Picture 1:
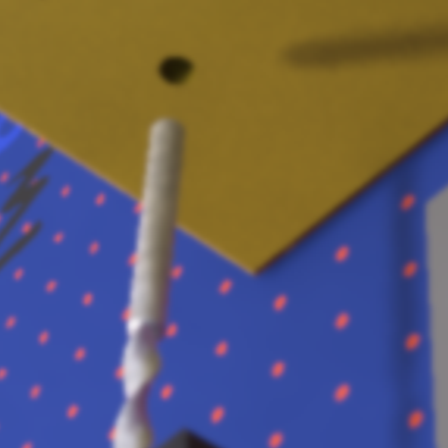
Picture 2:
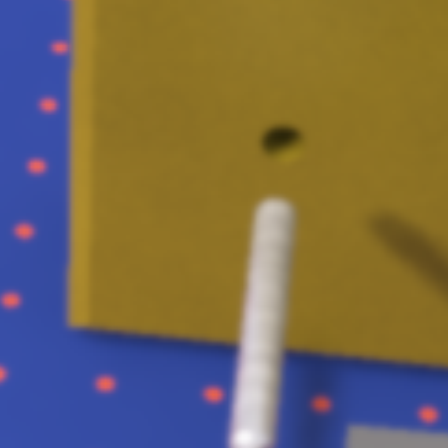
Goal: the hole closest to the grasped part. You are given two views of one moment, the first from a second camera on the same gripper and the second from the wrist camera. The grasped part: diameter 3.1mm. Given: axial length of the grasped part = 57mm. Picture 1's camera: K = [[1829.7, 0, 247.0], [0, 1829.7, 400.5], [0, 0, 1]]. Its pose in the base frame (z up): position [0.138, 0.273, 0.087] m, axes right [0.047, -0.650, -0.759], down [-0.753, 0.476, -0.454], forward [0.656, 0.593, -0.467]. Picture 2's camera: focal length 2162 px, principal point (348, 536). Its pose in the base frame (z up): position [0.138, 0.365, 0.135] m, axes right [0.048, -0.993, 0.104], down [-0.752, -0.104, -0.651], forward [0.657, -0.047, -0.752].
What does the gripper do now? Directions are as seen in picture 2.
It's lined up and straight, so push it straight in.
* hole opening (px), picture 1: (177, 70)
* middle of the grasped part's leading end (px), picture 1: (169, 129)
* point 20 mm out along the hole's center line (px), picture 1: (160, 215)
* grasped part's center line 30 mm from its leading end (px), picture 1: (141, 372)
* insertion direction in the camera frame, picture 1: [0.05, -0.75, 0.66]
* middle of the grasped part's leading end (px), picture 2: (276, 212)
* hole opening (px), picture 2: (283, 143)
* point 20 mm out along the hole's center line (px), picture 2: (265, 313)
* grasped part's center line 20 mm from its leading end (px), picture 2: (257, 394)
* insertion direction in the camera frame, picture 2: [0.05, -0.75, 0.66]
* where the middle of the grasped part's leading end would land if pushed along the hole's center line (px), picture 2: (283, 142)
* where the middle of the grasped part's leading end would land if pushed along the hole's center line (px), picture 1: (176, 70)
